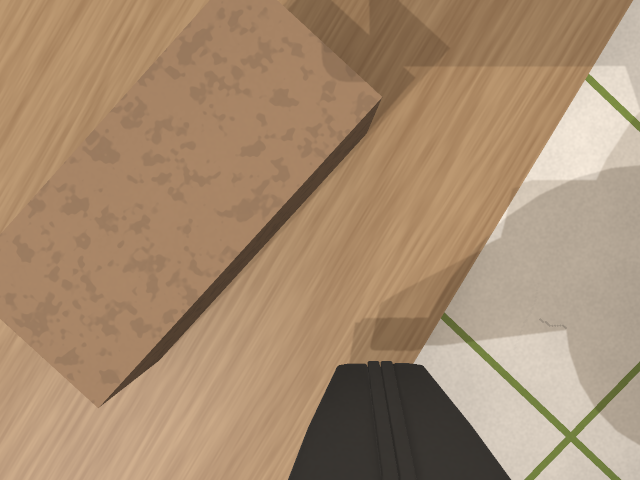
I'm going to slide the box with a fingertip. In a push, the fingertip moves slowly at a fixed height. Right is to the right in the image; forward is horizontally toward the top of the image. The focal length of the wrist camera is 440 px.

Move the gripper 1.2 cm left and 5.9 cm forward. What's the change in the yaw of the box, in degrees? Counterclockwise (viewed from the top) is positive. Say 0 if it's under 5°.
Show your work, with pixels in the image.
The push goes from (378, 378) to (313, 65).
In the image, it goes mostly up.
The center of mass is at (192, 196).
The push's line passes right of the center of mass.
Pushing up, right of the center of mass, turns it counterclockwise.
Answer: 31
